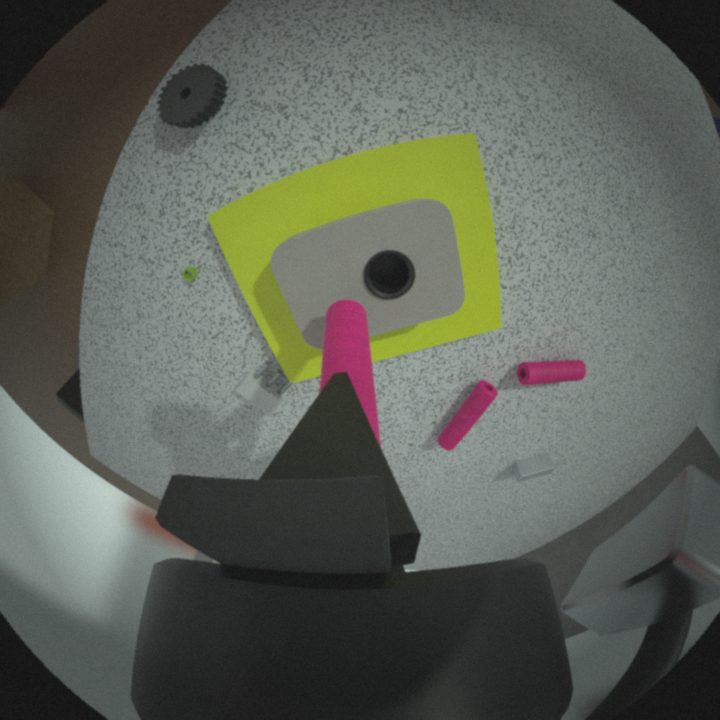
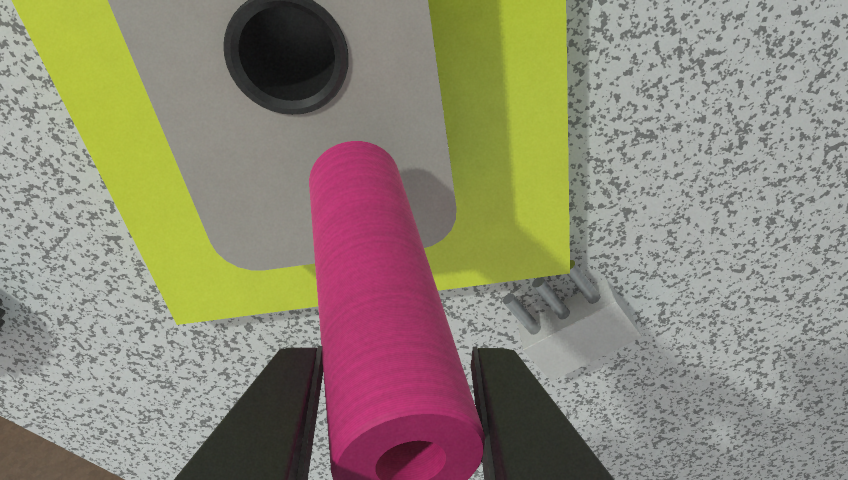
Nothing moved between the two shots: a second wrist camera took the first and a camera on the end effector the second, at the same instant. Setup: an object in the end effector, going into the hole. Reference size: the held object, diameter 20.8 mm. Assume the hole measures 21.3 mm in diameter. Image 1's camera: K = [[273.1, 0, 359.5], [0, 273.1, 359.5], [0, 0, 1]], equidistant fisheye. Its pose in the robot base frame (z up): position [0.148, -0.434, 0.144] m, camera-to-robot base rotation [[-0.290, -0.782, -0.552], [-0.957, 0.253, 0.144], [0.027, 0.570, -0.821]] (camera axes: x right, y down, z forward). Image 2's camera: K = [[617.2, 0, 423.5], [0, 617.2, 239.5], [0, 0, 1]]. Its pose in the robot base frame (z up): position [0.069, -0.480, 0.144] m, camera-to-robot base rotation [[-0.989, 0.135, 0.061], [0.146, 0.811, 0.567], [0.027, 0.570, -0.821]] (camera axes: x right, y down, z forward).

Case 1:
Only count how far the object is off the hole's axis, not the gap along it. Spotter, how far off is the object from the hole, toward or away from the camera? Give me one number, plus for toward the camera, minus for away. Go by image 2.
-19 mm

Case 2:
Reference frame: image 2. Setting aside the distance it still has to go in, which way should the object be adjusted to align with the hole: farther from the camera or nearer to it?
Nearer

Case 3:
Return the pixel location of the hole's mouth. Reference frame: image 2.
[286, 57]

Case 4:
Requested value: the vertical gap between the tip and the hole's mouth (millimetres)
12 mm

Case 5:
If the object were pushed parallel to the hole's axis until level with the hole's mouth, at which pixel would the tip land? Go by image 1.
[346, 307]

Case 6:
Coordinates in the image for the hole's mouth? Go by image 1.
[389, 275]

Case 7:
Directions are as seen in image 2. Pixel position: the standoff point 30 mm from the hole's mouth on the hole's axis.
[260, 111]

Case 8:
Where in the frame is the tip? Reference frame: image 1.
[346, 316]

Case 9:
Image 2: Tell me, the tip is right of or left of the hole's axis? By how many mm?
right, 22 mm

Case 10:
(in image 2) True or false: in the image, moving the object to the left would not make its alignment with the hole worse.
True

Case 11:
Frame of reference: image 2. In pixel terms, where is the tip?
[354, 182]

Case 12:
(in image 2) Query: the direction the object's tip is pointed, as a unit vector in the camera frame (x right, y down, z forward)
[-0.19, -0.56, 0.80]

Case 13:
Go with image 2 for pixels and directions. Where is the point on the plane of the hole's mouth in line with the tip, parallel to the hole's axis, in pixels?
[358, 158]

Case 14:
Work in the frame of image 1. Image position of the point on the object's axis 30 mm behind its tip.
[346, 357]
